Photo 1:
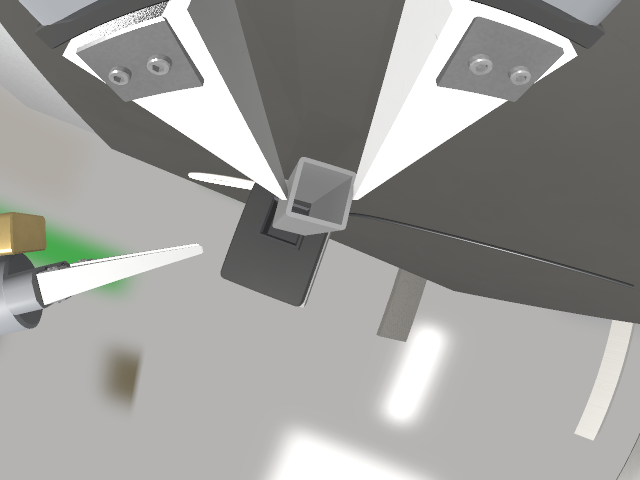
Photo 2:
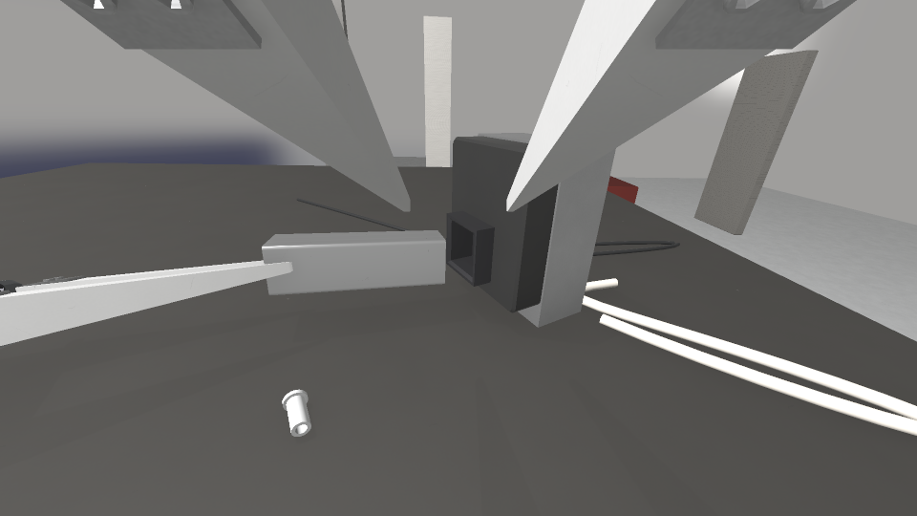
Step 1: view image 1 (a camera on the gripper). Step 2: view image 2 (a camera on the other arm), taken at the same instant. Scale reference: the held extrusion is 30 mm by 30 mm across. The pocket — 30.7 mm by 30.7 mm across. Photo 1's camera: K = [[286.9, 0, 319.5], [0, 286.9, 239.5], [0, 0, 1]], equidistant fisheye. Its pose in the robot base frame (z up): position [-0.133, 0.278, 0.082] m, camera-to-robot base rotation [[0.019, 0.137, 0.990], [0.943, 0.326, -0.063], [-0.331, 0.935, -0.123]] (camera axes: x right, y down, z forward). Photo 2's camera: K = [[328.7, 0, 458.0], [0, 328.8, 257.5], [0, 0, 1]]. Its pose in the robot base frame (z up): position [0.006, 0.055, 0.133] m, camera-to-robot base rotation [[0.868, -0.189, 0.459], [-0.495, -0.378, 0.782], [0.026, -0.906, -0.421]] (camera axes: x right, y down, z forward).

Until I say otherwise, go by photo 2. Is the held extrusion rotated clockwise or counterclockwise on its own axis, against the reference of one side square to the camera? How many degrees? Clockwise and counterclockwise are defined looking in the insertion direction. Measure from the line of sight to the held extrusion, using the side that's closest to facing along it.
Clockwise, 18 degrees

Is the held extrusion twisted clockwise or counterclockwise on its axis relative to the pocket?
Counterclockwise

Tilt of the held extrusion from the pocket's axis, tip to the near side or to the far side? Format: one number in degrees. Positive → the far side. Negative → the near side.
-13

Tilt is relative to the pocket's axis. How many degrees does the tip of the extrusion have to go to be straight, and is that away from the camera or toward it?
13°, away from the camera

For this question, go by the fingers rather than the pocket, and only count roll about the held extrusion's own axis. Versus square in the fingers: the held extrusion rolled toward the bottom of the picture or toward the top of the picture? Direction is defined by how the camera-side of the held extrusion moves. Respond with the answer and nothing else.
Down

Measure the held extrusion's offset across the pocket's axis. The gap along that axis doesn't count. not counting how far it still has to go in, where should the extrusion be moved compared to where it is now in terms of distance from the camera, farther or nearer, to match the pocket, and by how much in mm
nearer, 9.4 mm
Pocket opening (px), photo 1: (284, 220)
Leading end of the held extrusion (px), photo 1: (293, 214)
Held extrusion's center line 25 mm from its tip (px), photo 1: (298, 210)
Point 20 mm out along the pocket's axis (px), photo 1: (281, 215)
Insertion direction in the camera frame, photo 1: [0.02, 0.14, 0.99]
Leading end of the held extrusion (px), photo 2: (440, 256)
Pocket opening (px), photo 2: (459, 248)
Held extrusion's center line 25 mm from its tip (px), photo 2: (403, 257)
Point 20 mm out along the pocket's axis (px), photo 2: (432, 254)
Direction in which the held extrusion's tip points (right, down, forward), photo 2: [0.97, -0.05, 0.25]
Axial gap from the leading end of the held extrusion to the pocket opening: 10.4 mm
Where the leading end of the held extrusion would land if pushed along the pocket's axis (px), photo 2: (454, 253)
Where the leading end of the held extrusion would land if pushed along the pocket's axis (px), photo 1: (295, 216)

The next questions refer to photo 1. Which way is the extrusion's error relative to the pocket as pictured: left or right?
Right
